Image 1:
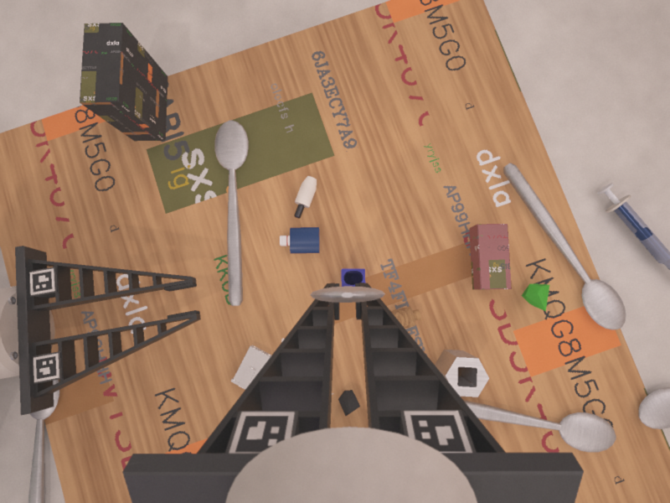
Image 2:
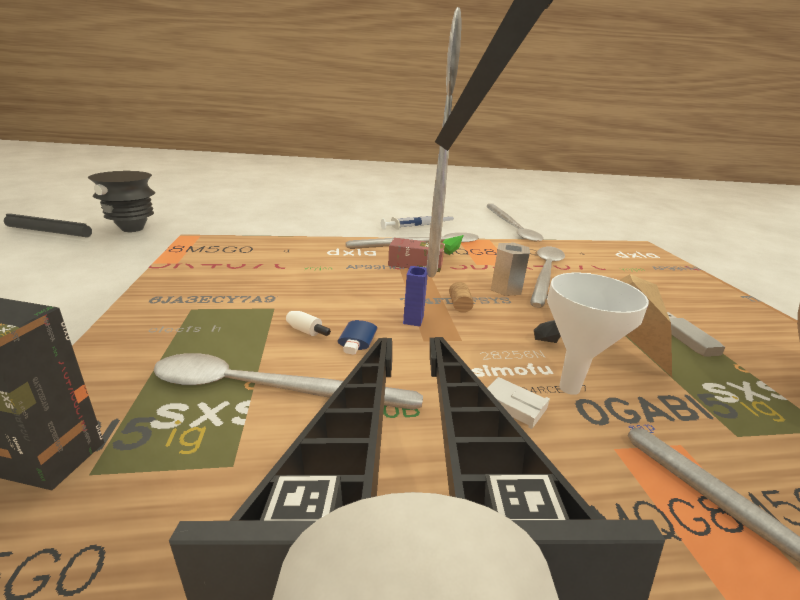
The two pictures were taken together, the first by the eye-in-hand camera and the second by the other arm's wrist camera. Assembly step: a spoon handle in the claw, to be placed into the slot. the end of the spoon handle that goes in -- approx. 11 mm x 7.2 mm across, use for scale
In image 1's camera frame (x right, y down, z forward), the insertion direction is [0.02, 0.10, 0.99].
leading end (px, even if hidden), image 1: (347, 292)
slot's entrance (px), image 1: (353, 277)
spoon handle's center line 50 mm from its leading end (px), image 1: (347, 292)
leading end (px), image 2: (431, 275)
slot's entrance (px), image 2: (417, 271)
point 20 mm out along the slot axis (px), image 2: (420, 243)
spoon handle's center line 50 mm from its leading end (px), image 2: (438, 201)
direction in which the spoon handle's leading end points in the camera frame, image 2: [-0.06, 0.89, 0.45]
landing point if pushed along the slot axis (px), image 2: (431, 275)
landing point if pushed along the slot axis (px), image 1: (347, 292)

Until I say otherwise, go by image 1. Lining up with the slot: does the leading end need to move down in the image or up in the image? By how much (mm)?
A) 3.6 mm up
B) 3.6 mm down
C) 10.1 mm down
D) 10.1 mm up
D

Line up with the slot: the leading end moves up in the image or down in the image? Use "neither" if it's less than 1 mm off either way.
up

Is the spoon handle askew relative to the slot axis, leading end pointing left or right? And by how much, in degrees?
0°

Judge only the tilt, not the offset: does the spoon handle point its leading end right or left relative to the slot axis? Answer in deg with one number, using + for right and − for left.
0

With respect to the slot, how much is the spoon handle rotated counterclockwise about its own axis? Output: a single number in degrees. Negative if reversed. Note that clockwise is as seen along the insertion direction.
0

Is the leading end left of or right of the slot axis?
left

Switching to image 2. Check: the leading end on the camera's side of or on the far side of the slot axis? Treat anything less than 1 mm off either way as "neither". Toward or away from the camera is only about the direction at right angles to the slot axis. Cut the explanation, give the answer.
camera's side

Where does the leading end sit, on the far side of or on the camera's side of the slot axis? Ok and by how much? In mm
camera's side, 5.3 mm
